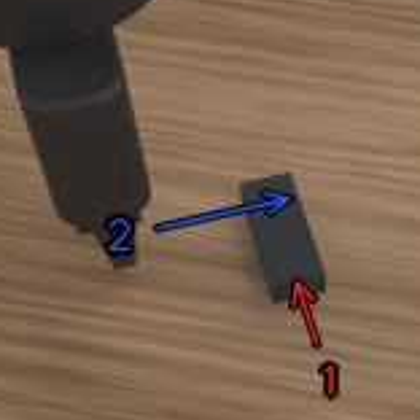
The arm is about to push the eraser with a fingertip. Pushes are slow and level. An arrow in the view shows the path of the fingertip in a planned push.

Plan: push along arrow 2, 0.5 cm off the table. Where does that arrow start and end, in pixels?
From (157, 228) to (287, 198)

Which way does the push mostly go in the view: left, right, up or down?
right

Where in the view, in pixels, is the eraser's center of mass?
(282, 236)

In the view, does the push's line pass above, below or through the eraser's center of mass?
Above it

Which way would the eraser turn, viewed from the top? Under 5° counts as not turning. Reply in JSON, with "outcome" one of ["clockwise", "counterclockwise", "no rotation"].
{"outcome": "clockwise"}
